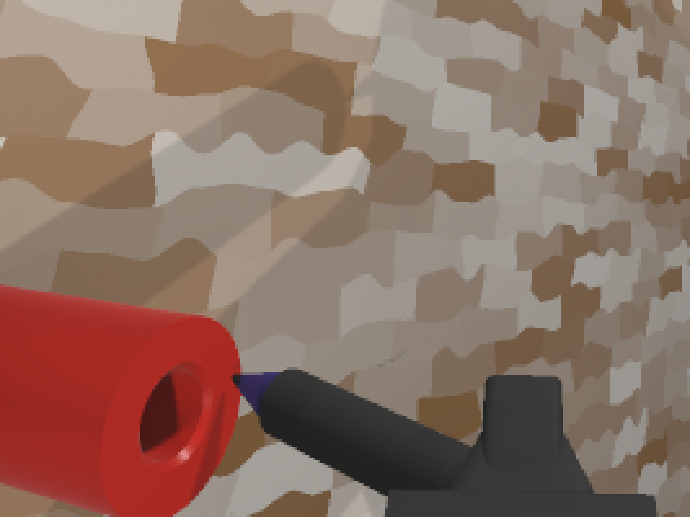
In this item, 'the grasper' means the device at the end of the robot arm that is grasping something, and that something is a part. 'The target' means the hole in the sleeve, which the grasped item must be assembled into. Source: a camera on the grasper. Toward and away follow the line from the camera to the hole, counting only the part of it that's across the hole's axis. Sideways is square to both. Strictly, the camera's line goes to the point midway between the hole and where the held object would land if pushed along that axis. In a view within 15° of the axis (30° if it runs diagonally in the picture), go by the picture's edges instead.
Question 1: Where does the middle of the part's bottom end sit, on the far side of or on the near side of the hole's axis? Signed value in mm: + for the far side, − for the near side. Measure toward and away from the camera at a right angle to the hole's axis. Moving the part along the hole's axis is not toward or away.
7.1

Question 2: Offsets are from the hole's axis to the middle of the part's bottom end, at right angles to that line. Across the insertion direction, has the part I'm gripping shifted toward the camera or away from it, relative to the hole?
It has shifted away from the camera.
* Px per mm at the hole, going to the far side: 5.4
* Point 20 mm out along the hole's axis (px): (297, 442)

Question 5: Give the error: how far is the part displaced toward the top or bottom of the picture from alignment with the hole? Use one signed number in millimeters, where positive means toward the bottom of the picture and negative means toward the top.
-5.6 mm

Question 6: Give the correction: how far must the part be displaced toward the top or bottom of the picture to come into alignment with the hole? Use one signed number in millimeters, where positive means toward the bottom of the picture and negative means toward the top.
+5.6 mm

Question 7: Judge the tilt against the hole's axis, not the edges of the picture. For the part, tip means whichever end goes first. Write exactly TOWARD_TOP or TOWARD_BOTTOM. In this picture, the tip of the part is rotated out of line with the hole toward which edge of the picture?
TOWARD_TOP
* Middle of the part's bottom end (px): (233, 376)
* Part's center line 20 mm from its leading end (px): (334, 425)
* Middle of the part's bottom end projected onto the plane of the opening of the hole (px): (227, 375)
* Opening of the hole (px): (177, 415)
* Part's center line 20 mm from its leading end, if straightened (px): (350, 399)
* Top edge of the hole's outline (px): (191, 370)
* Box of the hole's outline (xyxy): [144, 369, 207, 463]

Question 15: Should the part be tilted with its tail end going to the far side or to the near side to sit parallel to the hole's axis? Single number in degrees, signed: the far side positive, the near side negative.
5
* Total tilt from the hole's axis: 10°
